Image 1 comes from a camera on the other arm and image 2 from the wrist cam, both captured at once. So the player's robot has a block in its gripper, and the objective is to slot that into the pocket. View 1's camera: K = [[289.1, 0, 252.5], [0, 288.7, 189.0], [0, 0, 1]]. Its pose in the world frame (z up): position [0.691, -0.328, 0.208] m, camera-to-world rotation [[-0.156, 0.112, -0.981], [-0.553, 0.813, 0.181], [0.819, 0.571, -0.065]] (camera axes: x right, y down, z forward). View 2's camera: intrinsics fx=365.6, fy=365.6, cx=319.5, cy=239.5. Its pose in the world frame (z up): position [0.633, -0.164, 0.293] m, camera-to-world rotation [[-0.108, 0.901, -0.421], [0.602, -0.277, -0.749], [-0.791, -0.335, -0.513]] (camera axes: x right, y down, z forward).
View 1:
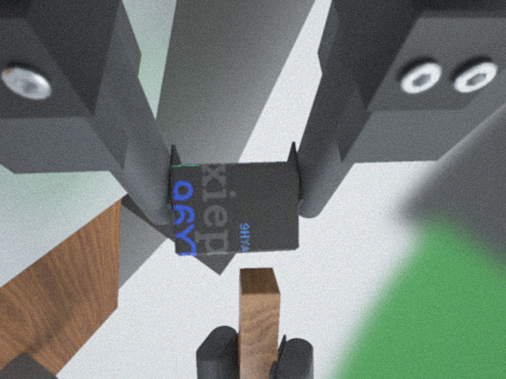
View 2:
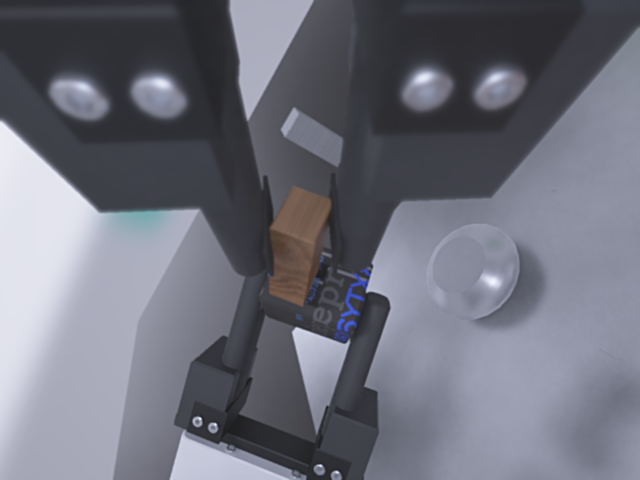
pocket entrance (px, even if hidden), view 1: [250, 240]

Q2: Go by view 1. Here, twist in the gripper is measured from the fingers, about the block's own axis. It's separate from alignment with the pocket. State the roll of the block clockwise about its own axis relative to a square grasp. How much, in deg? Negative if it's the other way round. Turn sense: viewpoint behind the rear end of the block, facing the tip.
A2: 23
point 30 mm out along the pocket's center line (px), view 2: [305, 250]
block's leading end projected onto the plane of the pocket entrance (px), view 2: [295, 291]

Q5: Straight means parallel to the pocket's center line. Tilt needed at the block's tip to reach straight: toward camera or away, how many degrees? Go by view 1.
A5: Away, 9°
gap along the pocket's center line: 12.9 mm

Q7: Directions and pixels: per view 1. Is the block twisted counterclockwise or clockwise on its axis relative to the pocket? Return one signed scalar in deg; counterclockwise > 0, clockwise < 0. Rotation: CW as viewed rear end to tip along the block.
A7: -2

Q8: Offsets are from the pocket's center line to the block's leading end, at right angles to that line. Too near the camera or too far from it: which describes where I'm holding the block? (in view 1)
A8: Too near the camera.

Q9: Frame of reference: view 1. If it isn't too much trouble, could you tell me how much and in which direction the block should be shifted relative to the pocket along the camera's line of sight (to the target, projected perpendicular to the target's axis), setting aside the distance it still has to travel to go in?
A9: 7.0 mm away from the camera

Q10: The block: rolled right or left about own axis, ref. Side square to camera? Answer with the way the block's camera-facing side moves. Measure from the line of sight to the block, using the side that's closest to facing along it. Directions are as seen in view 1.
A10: right
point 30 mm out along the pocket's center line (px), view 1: [252, 312]
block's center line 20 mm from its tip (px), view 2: [297, 256]
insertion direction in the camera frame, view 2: [-0.03, 0.42, 0.91]
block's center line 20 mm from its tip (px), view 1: [257, 324]
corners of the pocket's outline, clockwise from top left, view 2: [296, 253], [329, 264], [315, 303], [281, 292]
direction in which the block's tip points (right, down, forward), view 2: [-0.12, 0.54, 0.83]
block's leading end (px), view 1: [258, 279]
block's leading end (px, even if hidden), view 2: [294, 281]
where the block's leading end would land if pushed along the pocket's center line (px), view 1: [257, 245]

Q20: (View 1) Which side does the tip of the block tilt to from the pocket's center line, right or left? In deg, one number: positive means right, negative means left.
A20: 3

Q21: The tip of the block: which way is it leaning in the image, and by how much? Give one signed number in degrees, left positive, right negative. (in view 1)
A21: -3°
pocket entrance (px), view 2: [305, 277]
